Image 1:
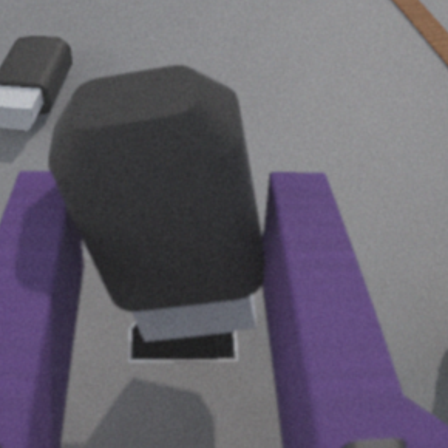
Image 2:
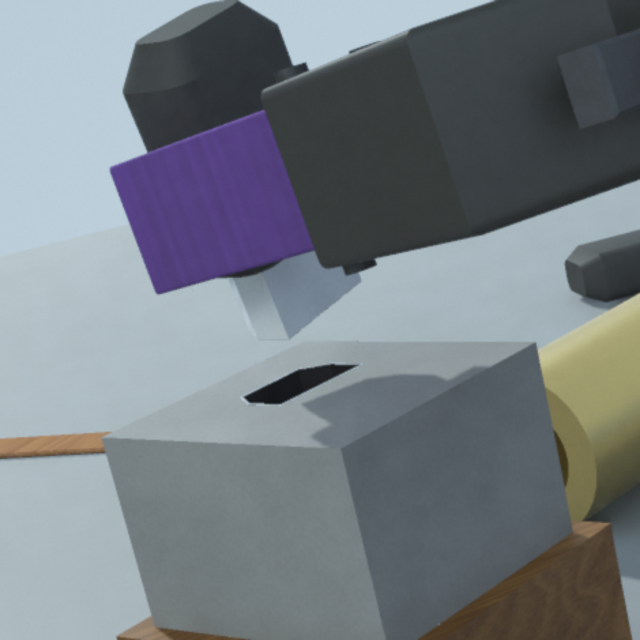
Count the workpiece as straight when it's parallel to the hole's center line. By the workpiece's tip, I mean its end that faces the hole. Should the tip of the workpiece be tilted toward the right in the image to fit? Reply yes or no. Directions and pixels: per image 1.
no
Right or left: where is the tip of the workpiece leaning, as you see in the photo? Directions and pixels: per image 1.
right
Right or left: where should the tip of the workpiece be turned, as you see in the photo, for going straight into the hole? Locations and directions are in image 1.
left
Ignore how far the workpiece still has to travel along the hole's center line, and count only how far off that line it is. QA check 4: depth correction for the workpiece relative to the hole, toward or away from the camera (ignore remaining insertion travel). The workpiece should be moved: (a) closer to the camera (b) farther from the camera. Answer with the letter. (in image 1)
b
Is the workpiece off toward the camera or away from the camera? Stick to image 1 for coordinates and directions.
toward the camera
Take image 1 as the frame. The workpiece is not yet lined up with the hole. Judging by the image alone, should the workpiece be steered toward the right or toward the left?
Toward the left
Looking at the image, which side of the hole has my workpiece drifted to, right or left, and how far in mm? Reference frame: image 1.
Right, 3.2 mm
